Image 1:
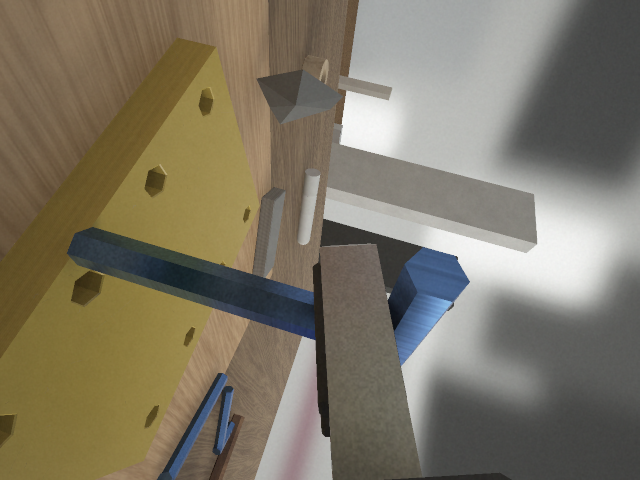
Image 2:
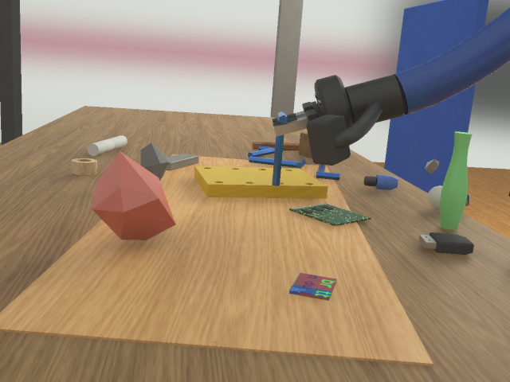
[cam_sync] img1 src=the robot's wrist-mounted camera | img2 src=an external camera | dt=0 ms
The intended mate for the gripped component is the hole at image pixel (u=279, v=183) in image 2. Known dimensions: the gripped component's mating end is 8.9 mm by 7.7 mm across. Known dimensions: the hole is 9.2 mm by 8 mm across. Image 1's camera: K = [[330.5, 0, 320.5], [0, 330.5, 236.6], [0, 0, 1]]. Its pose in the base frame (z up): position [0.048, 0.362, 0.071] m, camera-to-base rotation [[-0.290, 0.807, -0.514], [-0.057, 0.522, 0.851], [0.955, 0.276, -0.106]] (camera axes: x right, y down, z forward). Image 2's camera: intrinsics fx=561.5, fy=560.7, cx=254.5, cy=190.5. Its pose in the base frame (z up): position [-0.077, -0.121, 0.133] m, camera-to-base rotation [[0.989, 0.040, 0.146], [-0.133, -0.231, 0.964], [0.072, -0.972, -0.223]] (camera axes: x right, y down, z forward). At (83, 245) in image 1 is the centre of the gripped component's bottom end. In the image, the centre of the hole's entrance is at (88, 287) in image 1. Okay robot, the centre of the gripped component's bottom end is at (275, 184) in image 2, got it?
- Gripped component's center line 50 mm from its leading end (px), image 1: (297, 310)
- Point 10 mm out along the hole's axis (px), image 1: (126, 300)
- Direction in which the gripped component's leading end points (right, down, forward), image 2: [-0.08, 0.97, 0.25]
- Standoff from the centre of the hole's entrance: 0 mm
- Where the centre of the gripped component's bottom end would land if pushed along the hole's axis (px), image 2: (275, 185)
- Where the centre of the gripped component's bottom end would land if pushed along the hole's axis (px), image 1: (82, 244)

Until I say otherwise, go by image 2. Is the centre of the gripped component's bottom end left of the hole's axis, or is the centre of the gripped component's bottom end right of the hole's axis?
Left

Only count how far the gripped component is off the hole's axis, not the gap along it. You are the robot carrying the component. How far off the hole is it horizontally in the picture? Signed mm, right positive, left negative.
-4 mm

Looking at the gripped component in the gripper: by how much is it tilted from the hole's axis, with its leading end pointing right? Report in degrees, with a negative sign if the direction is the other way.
0

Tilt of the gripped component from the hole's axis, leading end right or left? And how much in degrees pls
0 degrees

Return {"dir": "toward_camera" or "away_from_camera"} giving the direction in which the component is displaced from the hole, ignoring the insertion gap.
{"dir": "toward_camera"}

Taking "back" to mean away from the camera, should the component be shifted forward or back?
back

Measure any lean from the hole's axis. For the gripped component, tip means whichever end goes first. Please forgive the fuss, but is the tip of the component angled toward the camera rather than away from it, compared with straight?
No

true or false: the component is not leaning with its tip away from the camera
false

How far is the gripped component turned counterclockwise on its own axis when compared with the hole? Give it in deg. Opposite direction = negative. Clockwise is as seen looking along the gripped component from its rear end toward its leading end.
-13

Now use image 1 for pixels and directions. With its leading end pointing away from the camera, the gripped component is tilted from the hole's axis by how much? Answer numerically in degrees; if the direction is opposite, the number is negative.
+2

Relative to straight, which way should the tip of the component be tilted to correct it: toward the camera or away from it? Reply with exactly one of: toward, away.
toward

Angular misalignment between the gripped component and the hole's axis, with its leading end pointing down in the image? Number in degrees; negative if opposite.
0
